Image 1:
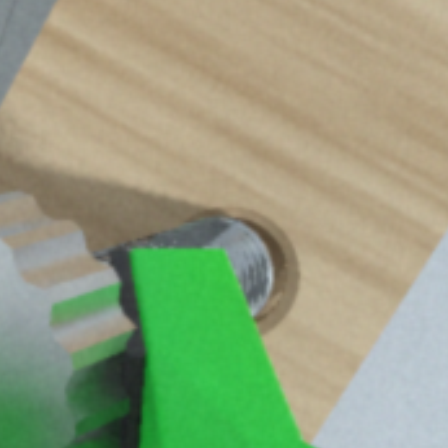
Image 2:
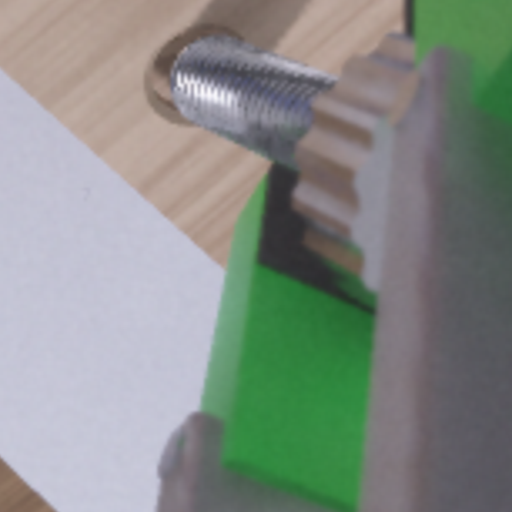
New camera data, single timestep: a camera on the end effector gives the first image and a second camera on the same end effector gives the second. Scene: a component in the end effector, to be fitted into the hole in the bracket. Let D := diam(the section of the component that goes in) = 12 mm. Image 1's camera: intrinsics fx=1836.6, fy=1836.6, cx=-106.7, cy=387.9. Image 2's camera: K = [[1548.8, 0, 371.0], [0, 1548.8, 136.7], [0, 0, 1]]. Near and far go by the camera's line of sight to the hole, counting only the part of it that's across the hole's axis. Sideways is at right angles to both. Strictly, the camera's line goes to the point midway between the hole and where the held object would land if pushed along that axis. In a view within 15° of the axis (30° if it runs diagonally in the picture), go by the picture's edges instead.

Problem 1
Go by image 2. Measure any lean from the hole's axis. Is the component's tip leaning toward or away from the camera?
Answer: It's leaning away from the camera.
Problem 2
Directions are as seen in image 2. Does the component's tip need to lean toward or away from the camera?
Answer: It needs to lean toward the camera.
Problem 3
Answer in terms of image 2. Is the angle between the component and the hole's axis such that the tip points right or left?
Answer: Left
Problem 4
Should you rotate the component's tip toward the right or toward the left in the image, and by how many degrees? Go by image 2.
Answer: Toward the right, 15°
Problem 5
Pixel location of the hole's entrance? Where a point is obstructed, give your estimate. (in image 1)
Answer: (228, 276)
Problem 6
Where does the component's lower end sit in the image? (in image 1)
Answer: (221, 272)
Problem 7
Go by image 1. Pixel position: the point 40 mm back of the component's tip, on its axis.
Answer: (46, 336)
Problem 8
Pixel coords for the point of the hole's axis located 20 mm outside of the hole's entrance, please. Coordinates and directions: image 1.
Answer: (216, 313)
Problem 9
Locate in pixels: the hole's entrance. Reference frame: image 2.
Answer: (200, 76)
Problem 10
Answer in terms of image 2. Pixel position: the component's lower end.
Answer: (211, 80)
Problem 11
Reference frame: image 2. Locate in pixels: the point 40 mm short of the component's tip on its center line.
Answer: (364, 144)
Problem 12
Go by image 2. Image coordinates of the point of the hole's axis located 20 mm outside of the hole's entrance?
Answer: (246, 154)
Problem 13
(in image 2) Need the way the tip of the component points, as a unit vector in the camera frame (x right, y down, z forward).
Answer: [-0.49, -0.20, 0.85]
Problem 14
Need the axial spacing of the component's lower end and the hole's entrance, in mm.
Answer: 1.9 mm
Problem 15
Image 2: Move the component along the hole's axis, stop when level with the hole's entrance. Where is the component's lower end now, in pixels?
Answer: (207, 73)
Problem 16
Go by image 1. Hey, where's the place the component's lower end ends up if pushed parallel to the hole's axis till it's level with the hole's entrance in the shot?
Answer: (222, 269)
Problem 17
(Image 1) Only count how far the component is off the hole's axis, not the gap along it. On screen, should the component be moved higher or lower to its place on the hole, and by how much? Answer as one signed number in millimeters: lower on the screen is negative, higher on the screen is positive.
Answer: -0.7 mm
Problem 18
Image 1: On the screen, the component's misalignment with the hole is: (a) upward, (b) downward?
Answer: (a) upward
